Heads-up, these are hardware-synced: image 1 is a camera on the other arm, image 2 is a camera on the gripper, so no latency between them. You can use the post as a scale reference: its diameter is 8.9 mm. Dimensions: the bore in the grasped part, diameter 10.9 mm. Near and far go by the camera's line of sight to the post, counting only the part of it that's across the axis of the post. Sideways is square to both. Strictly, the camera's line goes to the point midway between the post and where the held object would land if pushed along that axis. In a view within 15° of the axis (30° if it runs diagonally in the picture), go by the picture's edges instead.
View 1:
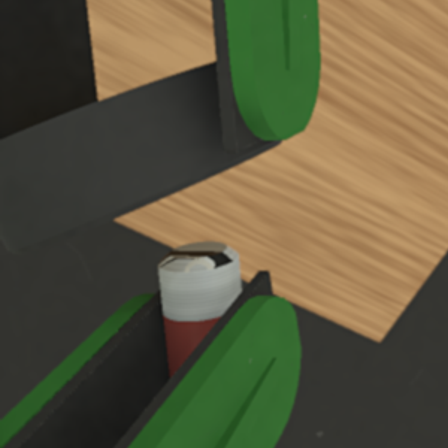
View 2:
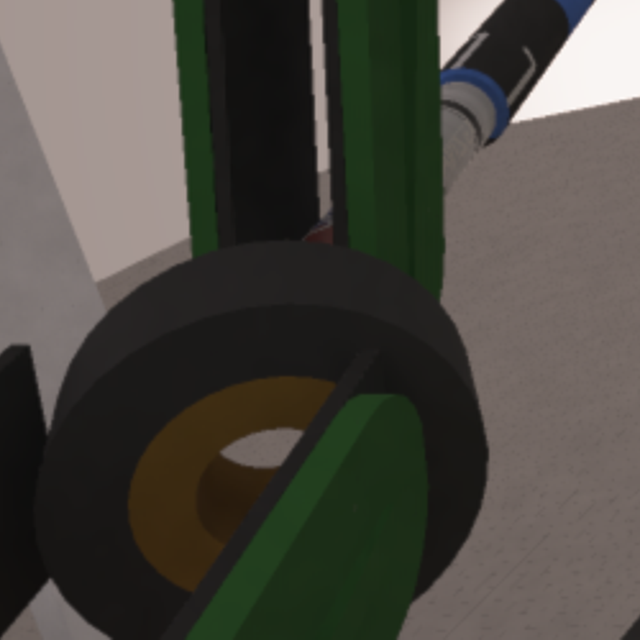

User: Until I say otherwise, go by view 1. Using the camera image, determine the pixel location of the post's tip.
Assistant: (198, 249)
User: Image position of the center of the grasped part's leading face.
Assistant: (159, 194)
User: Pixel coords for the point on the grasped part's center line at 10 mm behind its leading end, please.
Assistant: (120, 119)
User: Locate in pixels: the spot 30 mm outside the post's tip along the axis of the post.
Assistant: (175, 5)
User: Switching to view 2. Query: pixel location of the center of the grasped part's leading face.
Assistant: (273, 410)
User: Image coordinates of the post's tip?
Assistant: (261, 364)
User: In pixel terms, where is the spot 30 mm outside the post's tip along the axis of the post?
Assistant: (75, 597)
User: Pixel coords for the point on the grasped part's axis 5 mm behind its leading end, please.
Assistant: (274, 443)
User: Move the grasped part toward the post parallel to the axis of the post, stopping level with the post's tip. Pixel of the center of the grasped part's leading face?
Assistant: (307, 364)
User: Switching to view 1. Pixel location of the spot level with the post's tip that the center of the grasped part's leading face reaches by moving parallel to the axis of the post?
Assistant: (165, 249)
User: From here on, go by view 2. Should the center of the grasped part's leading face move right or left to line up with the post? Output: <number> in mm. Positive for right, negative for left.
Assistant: -3.2
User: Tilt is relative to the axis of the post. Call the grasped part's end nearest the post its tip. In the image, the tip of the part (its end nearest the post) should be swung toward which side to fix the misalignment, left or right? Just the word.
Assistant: right
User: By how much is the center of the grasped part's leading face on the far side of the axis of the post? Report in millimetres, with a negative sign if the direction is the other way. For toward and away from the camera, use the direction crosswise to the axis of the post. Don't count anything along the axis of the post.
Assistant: -2.6
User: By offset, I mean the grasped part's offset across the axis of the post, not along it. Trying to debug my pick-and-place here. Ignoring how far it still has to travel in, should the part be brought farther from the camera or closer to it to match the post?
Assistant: Farther
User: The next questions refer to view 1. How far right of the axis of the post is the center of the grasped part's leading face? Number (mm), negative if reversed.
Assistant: -3.6
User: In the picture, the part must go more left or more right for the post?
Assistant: More right
